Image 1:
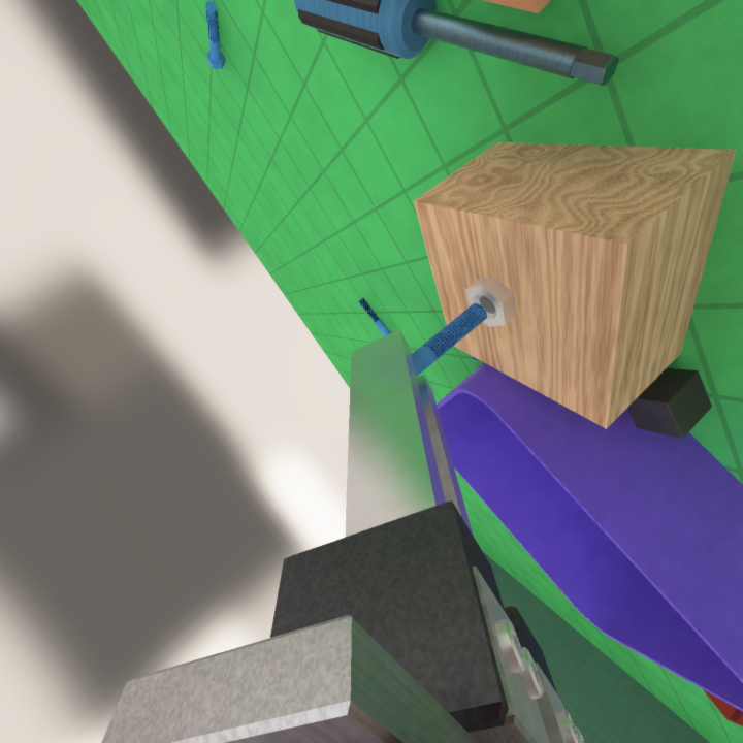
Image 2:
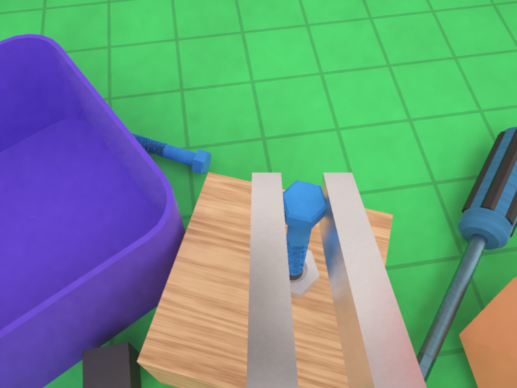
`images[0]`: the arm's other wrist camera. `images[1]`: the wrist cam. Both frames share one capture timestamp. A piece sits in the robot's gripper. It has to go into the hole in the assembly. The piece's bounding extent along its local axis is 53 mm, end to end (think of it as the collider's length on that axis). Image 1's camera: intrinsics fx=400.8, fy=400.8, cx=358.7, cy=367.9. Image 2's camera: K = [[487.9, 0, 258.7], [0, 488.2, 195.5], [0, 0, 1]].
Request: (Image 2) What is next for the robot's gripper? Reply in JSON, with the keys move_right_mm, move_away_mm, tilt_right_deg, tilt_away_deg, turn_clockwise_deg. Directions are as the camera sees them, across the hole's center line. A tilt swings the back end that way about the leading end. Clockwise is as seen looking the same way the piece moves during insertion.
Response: {"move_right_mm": 0.0, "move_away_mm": 0.0, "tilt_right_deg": 0, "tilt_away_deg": 0, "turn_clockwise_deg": 0}

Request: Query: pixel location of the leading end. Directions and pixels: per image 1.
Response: (480, 310)

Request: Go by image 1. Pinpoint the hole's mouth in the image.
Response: (484, 306)

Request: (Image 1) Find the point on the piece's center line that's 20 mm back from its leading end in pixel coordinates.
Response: (443, 341)

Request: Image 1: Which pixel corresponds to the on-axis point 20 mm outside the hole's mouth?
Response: (448, 336)

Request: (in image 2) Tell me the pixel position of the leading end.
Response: (293, 266)

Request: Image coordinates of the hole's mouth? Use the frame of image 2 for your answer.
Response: (292, 268)

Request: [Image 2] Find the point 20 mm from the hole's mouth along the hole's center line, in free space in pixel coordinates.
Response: (296, 248)

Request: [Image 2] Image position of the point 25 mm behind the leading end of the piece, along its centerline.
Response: (297, 239)

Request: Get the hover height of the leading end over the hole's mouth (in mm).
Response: 2.8

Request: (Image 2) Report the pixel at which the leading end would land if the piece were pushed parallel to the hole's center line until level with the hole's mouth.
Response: (292, 268)

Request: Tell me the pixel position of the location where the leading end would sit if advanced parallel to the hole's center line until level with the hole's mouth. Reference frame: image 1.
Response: (484, 306)
